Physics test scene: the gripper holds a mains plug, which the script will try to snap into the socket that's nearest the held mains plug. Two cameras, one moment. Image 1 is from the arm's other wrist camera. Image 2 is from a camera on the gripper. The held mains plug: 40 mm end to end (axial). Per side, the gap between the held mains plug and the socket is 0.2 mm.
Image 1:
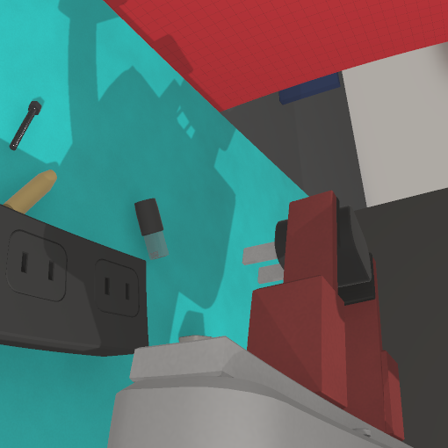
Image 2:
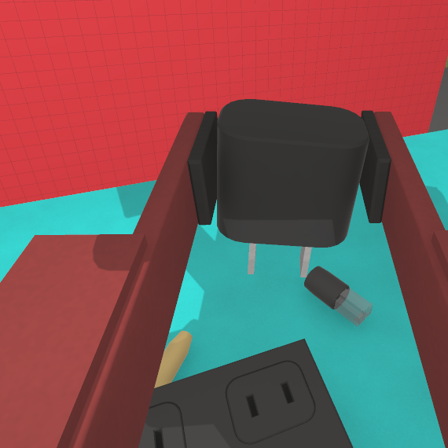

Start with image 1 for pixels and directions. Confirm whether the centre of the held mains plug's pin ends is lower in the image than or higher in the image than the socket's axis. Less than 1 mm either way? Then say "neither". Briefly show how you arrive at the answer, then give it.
Tip at (251, 266), socket at (117, 288)
Gap along the axis ≈ 68.3 mm
Pushed straight in, it lands at (117, 295)
Its miss has a component of 6.0 px toward the bottom of the picture
Scale that way ≈ 2.33 px/mm
Offset = 6.0 / 2.33 = 2.6 mm
Answer: Lower

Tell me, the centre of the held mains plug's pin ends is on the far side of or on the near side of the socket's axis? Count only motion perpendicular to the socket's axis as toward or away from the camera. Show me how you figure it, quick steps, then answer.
Image 1: tip at (251, 266), socket at (117, 288)
Image 2: tip at (277, 267), socket at (270, 398)
Let g be the gap along the axis, d the offset away from image 1's camera, and s the offset downward in image 1
s ≈ 2.6 mm
In image 1 it looks 47.8 mm out along the axis: 0.71 g + 0.7 d - 0.01 s = 47.8
In image 2 it looks 0.8 mm across the axis (right is positive): 0.79 d + 0.62 s = 0.8
Solving: g = 68.4 mm, d = -1.0 mm
Answer: Near side

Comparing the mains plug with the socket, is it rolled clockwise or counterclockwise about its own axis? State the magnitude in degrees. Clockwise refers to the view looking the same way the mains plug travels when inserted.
Clockwise, 20°

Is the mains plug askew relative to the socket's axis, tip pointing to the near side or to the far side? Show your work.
If it were straight, the mains plug would be seen about 63° from end-on
It's seen about 67° from end-on
Its tail end leans 67 - 63 = 4° to the far side, so its tip points to the near side
Answer: Near side
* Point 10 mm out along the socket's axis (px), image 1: (133, 285)
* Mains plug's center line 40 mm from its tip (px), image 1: (360, 244)
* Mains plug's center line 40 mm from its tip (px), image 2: (294, 122)
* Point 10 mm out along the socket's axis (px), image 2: (270, 383)
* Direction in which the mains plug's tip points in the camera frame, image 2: [-0.11, 0.84, 0.53]
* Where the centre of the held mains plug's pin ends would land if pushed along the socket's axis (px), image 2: (272, 406)

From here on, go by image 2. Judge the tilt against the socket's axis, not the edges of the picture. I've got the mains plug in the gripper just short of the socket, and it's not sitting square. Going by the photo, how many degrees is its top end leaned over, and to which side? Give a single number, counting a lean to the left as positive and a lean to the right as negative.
-3°

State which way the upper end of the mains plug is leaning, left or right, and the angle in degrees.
Right, 3 degrees
